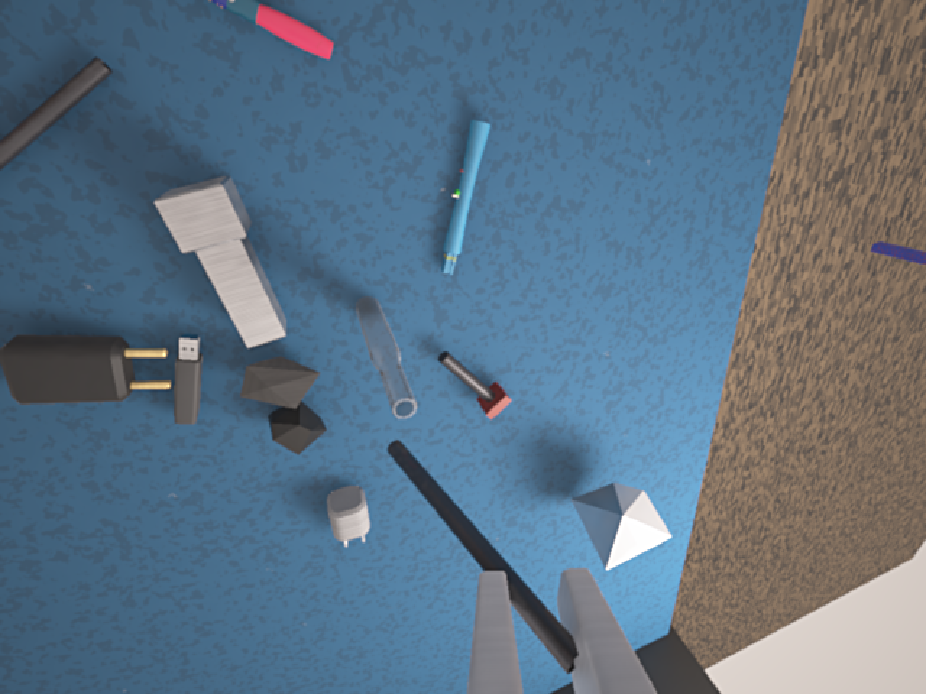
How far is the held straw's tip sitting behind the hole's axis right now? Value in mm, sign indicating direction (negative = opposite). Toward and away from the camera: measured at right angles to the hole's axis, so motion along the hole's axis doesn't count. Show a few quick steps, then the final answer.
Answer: Tip at (394, 447), hole at (404, 409)
Gap along the axis ≈ 8.5 mm
Pushed straight in, it lands at (390, 433)
Its miss has a component of 18.1 px away from the viewer
Scale that way ≈ 1.99 px/mm
Offset = 18.1 / 1.99 = 9.1 mm
=> 9.1

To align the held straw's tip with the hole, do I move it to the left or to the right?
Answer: right

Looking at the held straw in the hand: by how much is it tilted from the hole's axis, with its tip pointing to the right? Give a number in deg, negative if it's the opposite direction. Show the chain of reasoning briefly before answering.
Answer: Tip at (394, 447)
50 mm back along its center line: (473, 540)
If it were straight, that would be at (427, 561)
The difference has a component of 50.0 px to the right
At about 3.49 px/mm, that's 50.0 / 3.49 = 14.3 mm
Its tail end leans asin(14.3 / 50) = 17° that way, so its tip points to the left
=> -17
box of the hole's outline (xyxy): [395, 401, 414, 416]
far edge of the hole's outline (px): (407, 416)
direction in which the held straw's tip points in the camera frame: [-0.58, -0.39, 0.71]
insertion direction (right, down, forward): [-0.32, -0.46, 0.83]
